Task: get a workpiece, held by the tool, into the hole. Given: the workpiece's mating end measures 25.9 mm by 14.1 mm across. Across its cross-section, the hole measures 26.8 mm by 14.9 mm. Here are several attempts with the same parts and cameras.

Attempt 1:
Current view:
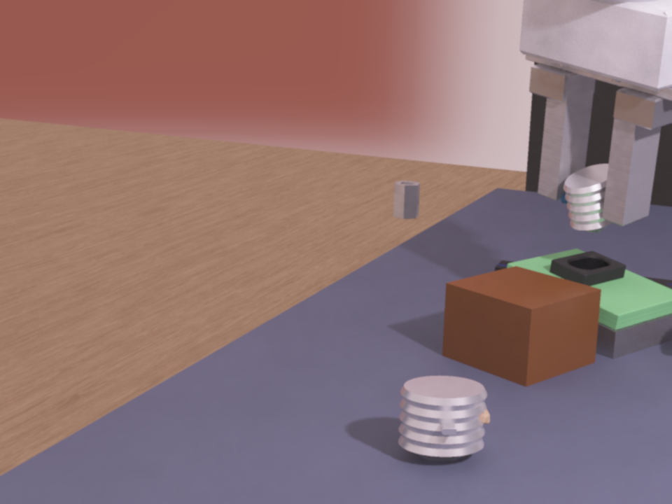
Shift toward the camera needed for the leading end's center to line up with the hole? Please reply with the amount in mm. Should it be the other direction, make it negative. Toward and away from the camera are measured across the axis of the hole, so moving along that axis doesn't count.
+2.4

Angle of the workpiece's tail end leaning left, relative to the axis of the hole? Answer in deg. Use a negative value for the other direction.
+18.9

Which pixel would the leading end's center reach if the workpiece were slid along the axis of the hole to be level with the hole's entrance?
[592, 261]

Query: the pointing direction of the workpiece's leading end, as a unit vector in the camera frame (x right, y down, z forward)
[0.25, 0.89, 0.39]

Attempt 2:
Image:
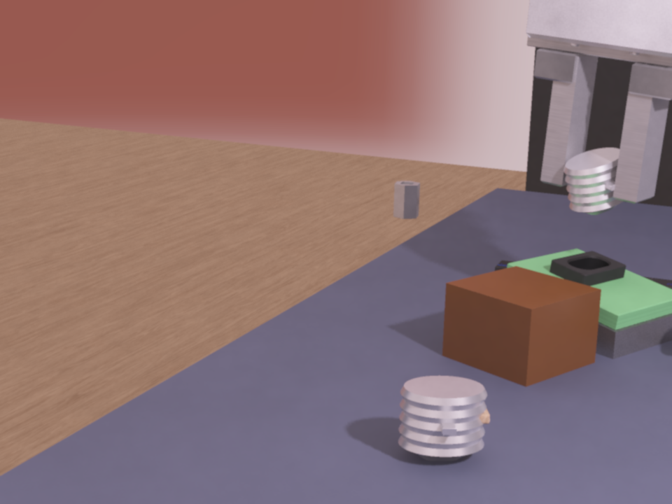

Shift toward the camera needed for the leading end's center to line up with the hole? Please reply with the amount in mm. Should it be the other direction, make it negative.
+6.7

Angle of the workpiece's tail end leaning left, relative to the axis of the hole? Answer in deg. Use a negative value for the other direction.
+17.8

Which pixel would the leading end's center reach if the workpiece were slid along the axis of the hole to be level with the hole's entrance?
[591, 259]

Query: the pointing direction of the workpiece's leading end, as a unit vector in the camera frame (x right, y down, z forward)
[0.23, 0.88, 0.40]

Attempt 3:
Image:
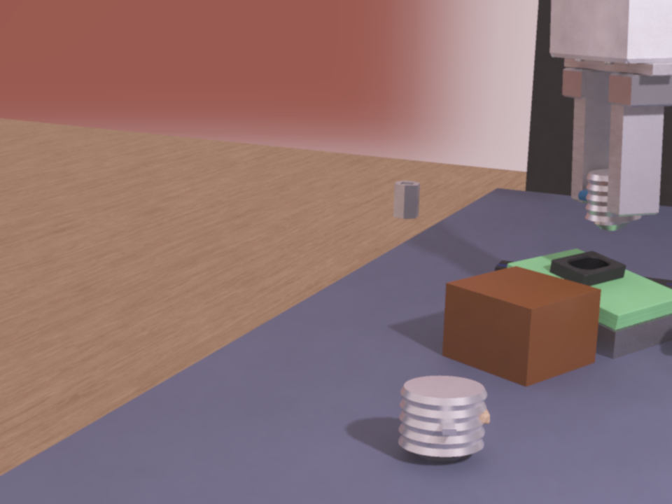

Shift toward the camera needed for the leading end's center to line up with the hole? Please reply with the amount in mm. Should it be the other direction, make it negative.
-6.6

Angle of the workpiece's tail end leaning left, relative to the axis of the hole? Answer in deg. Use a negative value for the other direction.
+8.9

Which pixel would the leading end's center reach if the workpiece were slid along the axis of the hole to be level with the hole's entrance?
[604, 269]

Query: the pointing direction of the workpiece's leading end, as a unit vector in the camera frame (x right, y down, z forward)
[0.01, 0.98, 0.21]

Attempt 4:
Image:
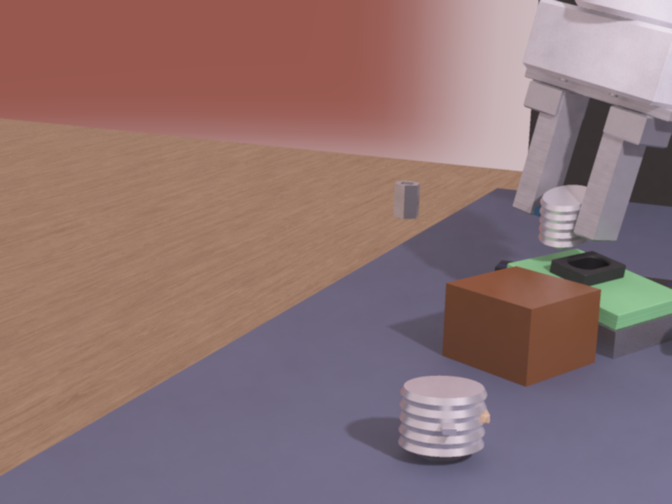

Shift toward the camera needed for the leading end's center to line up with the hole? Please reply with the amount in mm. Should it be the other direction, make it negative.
+10.9

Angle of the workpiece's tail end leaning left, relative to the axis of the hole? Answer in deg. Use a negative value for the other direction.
+6.4

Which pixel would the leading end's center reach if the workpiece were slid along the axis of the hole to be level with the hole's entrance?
[564, 251]

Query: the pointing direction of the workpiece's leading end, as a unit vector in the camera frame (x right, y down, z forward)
[0.04, 0.89, 0.45]

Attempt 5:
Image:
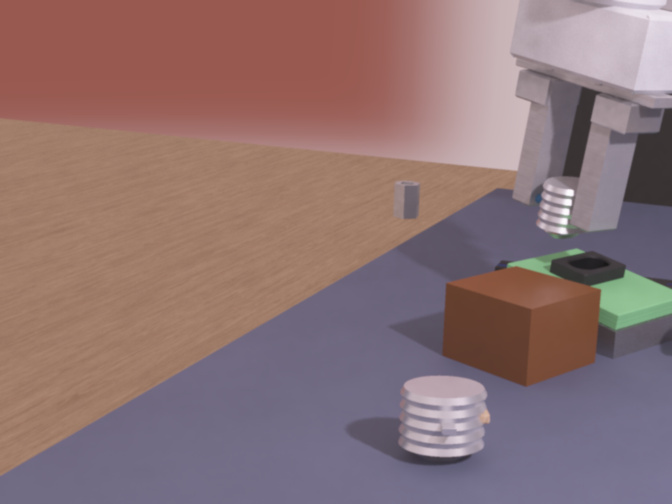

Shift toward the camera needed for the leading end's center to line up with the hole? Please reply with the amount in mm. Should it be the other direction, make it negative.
+0.9

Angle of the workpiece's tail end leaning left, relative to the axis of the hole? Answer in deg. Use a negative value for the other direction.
-0.1

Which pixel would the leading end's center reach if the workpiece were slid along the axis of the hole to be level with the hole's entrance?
[558, 256]

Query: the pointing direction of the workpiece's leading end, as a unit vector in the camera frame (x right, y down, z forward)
[-0.11, 0.93, 0.34]

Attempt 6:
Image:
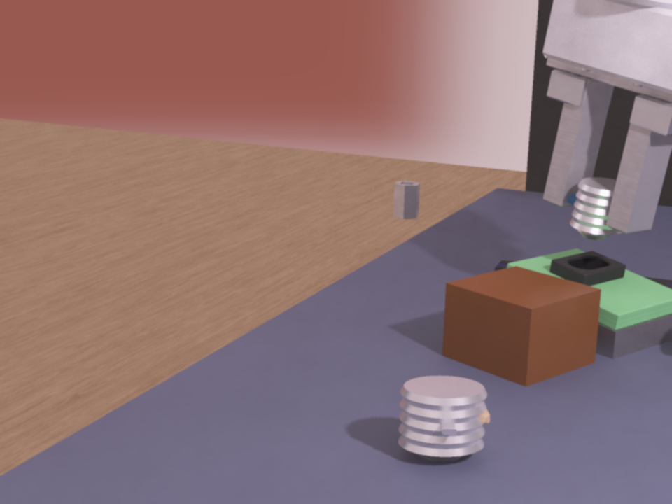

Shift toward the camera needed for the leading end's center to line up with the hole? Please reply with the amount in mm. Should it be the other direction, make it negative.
+3.8

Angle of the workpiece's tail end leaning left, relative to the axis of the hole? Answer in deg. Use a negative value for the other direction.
-1.7

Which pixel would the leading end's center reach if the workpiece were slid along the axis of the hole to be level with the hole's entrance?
[589, 260]

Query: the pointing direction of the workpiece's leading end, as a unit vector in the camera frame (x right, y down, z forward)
[-0.15, 0.93, 0.32]

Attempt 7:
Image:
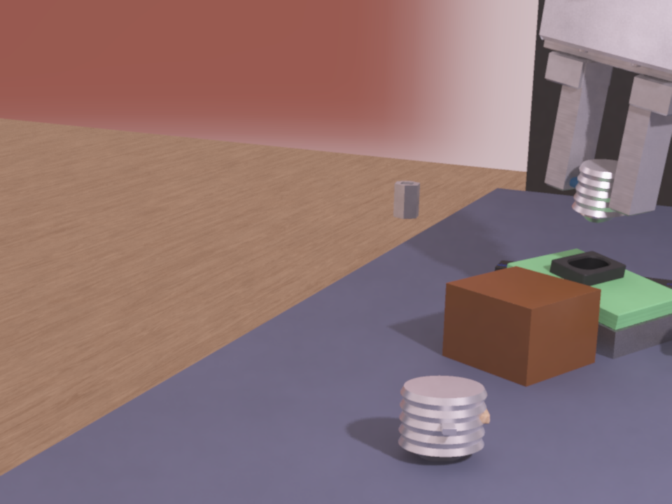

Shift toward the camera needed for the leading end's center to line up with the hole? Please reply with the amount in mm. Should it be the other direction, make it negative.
0.0

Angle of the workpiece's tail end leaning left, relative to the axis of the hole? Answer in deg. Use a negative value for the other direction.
0.0

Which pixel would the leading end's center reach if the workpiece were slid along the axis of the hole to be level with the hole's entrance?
[589, 262]

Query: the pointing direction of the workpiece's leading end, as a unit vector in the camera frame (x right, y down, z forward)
[-0.11, 0.93, 0.35]

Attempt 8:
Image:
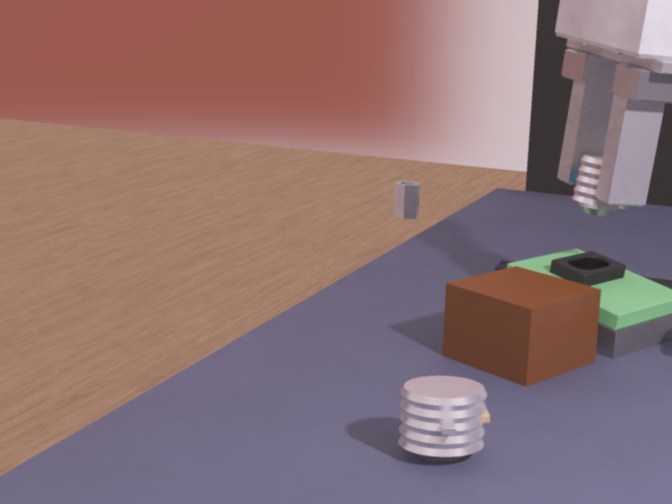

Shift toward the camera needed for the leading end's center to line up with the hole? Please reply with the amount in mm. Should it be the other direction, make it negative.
+2.4

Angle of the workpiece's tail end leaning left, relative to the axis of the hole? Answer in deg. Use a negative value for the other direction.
-1.7

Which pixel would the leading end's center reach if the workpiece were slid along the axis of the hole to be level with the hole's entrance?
[587, 260]

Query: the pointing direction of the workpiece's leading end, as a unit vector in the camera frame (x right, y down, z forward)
[-0.19, 0.97, 0.18]
